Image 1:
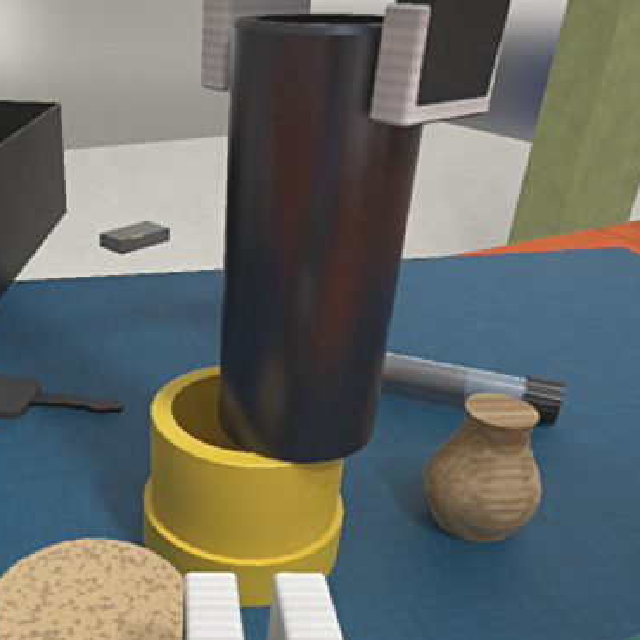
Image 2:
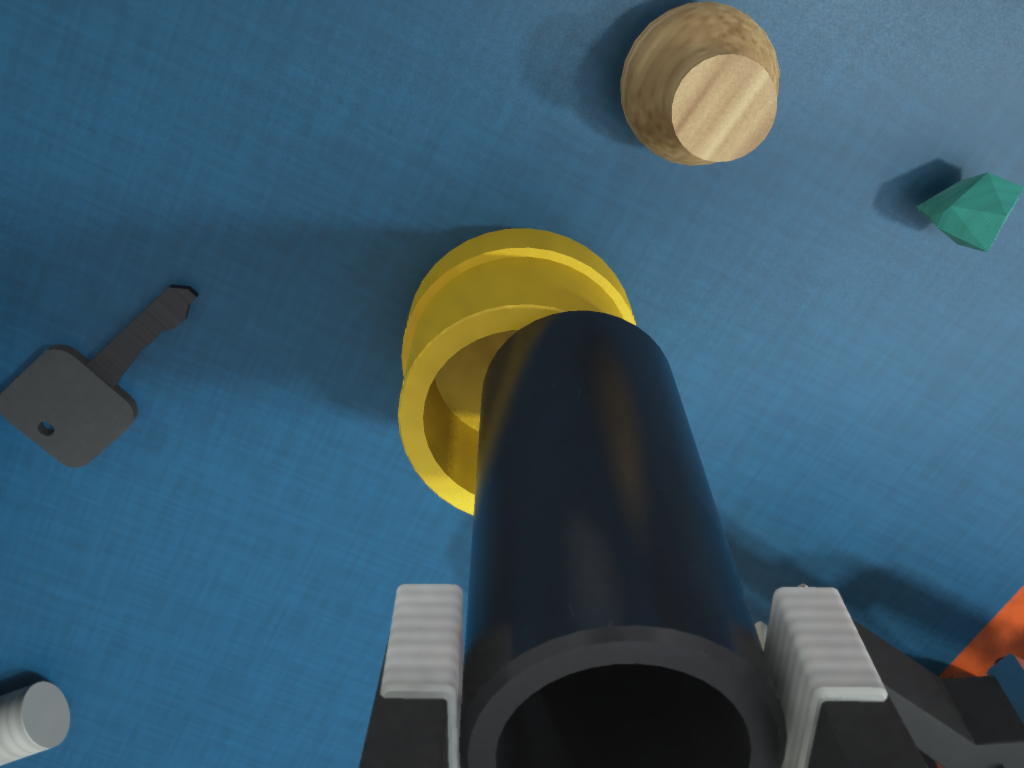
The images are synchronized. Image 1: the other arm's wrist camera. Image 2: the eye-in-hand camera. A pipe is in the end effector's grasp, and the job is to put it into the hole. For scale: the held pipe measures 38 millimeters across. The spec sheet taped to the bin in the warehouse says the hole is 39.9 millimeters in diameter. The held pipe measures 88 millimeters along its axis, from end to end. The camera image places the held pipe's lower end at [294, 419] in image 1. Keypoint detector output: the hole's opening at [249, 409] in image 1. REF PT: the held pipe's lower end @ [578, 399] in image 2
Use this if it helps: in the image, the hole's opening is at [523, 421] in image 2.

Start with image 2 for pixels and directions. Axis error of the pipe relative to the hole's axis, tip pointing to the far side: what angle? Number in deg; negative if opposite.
-1

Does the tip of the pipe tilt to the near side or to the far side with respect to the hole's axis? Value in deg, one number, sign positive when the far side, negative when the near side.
-1

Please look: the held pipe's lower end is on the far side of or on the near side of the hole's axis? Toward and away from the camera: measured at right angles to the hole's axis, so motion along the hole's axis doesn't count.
Near side

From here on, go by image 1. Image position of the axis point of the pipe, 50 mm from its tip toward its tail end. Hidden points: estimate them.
[314, 218]

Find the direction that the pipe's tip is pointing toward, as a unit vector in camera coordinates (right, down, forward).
[0.00, 0.85, 0.52]

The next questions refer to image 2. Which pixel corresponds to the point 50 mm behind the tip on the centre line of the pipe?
[597, 557]

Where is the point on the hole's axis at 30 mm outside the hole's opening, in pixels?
[525, 506]

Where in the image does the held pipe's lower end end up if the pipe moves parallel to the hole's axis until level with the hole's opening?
[578, 398]

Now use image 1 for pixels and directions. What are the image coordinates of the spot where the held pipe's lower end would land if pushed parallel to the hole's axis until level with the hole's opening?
[294, 420]

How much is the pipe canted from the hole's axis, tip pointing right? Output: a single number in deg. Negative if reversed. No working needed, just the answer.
1

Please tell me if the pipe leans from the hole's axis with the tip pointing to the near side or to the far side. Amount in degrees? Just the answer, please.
0 deg
